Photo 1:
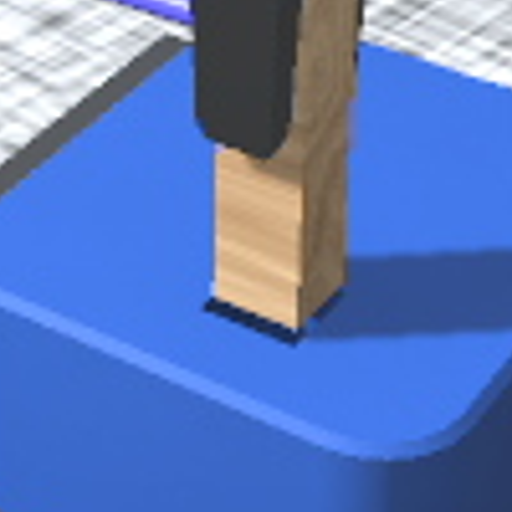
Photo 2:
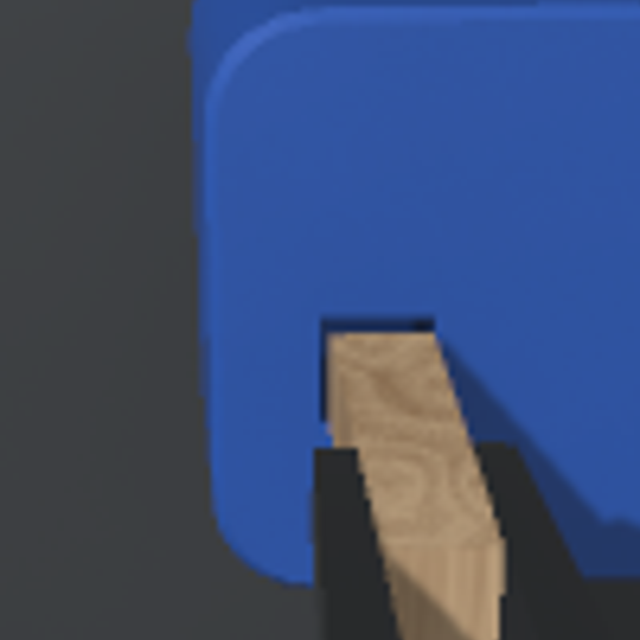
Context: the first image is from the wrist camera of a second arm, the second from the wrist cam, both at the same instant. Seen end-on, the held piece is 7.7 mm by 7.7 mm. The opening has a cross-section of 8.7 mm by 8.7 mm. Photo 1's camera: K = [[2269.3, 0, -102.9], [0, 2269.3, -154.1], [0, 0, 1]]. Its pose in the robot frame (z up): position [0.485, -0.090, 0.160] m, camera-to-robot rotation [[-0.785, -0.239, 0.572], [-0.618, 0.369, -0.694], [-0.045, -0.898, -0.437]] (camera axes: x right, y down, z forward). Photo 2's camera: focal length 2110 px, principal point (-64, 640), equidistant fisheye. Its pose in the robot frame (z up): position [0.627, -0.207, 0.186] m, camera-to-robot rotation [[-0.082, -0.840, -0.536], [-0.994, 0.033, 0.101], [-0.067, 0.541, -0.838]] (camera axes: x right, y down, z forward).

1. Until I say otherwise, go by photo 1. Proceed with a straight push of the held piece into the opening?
Yes. It's lined up and straight, so slide it straight in.
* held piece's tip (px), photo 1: (278, 289)
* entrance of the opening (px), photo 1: (274, 300)
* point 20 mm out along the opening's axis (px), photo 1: (281, 93)
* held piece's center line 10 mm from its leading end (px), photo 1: (281, 187)
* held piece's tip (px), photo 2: (381, 380)
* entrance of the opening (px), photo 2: (377, 370)
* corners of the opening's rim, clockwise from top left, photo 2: (319, 318), (436, 315), (433, 420), (319, 423)
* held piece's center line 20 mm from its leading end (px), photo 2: (416, 512)
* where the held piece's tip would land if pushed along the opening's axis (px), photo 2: (379, 373)
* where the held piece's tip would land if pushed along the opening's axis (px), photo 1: (277, 300)
